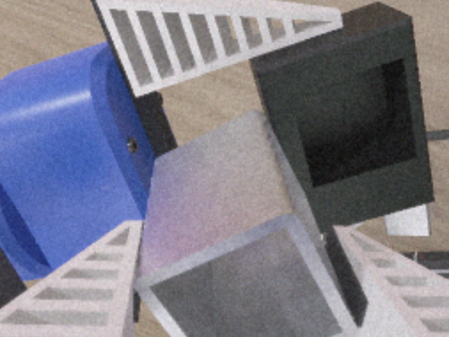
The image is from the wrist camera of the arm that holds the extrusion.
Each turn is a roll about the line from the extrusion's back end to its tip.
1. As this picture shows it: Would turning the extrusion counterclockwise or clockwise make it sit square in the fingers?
clockwise
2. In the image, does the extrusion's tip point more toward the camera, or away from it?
away
